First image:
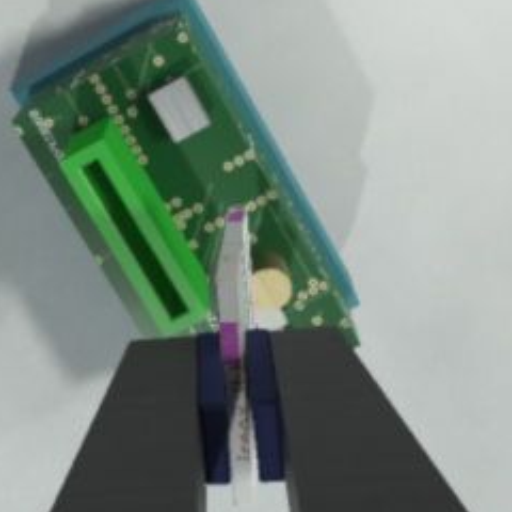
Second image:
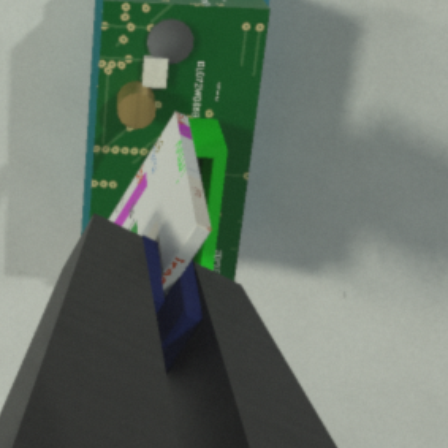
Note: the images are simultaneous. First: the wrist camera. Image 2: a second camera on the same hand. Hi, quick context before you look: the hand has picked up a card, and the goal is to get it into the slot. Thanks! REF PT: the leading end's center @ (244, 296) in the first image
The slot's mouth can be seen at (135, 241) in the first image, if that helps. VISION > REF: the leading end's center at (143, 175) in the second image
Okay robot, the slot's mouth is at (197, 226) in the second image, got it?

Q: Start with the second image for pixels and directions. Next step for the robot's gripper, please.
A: Swing the card's rear end 5.8 degrees toward the viewer, pivoting on its leading end. Roll it 24.0 degrees anticlockwise, as seen from its rear end. Move the card 7.5 mm to the right and 13.3 mm away from the viewer. Then guide it straight in.
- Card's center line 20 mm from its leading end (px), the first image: (239, 353)
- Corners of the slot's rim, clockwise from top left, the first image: (79, 169), (97, 159), (188, 311), (171, 320)
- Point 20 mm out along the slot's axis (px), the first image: (124, 299)
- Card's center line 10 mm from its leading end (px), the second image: (146, 208)
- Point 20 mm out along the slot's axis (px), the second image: (209, 287)
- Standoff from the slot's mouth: 6.6 mm
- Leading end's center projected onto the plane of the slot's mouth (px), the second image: (141, 159)
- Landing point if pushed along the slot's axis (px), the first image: (243, 277)

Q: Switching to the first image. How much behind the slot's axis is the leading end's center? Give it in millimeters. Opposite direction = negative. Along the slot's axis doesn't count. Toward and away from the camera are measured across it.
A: 4.5

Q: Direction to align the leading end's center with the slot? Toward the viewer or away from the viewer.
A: Toward
